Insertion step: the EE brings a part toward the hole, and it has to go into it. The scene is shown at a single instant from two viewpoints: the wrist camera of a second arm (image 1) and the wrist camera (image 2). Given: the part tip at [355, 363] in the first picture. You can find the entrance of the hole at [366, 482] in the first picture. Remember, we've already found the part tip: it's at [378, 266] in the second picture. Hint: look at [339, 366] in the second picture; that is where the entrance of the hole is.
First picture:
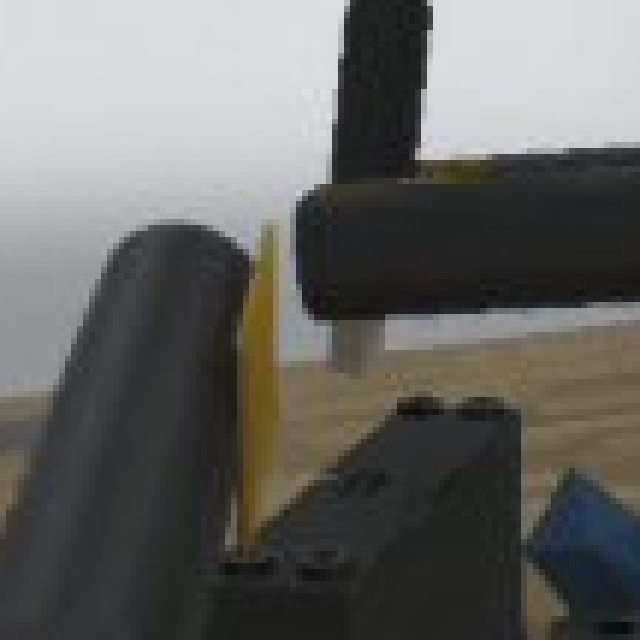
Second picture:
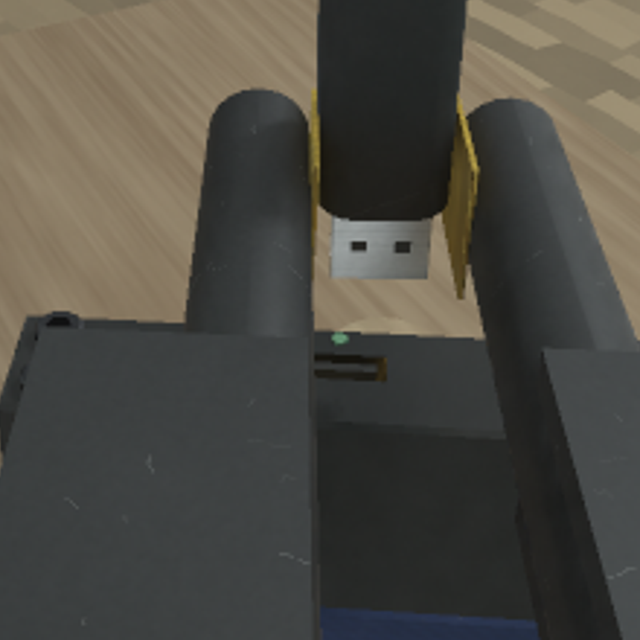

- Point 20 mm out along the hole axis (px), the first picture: [361, 329]
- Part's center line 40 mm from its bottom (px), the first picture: [384, 55]
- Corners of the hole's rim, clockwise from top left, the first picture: [334, 494], [362, 469], [397, 471], [370, 496]
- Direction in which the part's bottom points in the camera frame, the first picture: [-0.10, 0.97, 0.23]
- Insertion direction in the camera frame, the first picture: [0.03, 0.98, 0.17]
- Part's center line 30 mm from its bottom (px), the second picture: [388, 74]
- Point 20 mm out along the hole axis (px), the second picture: [346, 241]
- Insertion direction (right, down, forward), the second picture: [0.00, 0.85, 0.52]
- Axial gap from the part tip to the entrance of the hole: 15 mm
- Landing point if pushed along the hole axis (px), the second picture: [371, 357]
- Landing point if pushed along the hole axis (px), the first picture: [359, 473]

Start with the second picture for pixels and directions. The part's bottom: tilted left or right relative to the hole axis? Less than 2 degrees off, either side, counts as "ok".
ok

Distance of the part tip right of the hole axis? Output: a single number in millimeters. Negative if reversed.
4

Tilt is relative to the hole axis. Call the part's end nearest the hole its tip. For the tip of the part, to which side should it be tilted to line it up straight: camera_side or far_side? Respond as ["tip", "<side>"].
["tip", "camera_side"]

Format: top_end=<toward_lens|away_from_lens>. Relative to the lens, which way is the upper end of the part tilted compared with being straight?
top_end=toward_lens

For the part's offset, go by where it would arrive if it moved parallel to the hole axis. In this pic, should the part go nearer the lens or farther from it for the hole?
Nearer

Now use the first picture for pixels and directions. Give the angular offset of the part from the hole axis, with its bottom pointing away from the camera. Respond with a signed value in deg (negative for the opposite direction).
4

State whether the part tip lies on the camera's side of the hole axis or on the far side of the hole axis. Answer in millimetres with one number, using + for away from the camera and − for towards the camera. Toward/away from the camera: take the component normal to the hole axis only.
5

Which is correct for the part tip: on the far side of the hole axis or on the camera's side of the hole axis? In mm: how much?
Far side, 5 mm
